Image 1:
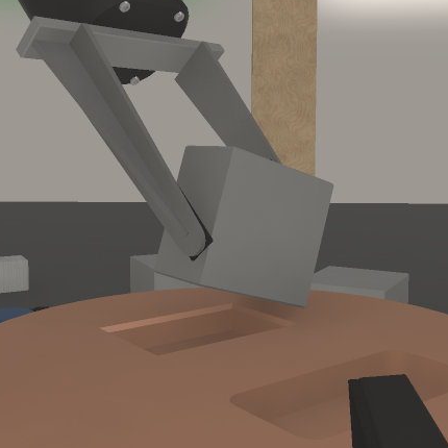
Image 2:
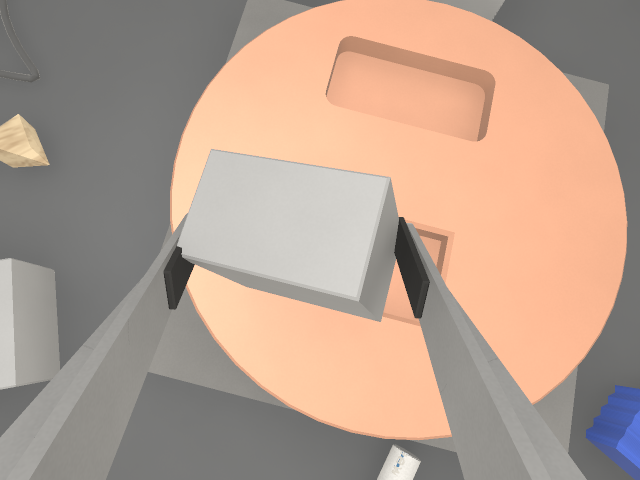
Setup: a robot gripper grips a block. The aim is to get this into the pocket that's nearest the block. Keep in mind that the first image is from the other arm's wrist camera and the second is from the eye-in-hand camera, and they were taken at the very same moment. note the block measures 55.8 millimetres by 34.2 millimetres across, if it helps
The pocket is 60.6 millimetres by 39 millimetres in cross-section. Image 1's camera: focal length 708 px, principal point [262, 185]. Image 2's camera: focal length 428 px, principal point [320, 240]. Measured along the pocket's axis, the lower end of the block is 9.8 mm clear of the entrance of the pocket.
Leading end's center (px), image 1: [230, 290]
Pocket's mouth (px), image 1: [200, 325]
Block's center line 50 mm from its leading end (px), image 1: [258, 174]
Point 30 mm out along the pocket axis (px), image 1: [200, 249]
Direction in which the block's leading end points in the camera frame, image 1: [-0.23, 0.96, -0.12]
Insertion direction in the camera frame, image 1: [-0.01, 1.00, 0.08]
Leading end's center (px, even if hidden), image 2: [322, 261]
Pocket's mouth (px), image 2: [372, 261]
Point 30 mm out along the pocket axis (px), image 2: [386, 246]
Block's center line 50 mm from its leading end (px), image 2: [281, 221]
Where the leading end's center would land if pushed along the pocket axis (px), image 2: [320, 265]
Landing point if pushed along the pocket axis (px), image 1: [230, 313]

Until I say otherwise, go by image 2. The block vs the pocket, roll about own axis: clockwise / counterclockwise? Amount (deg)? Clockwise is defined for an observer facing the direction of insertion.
Clockwise, 1°

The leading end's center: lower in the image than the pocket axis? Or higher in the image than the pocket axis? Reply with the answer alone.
Lower

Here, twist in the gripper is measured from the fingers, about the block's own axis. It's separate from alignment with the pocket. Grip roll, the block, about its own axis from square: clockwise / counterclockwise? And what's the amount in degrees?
Clockwise, 14°

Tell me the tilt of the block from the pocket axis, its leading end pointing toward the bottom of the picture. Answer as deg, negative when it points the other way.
4

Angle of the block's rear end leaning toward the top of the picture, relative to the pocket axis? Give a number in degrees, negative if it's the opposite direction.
4

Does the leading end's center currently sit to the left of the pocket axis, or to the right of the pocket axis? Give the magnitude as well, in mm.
Left, 22 mm

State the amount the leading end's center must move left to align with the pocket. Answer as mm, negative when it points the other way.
-22

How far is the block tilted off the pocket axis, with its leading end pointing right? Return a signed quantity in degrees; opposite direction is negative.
17

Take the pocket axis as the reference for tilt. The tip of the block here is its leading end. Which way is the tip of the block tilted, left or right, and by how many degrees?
Right, 17 degrees

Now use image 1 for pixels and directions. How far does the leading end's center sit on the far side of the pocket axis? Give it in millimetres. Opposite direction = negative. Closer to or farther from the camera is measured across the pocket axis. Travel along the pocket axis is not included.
18

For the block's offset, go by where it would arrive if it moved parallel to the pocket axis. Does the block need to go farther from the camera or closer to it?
Closer to the camera, by 18 mm.

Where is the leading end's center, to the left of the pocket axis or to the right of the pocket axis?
Right
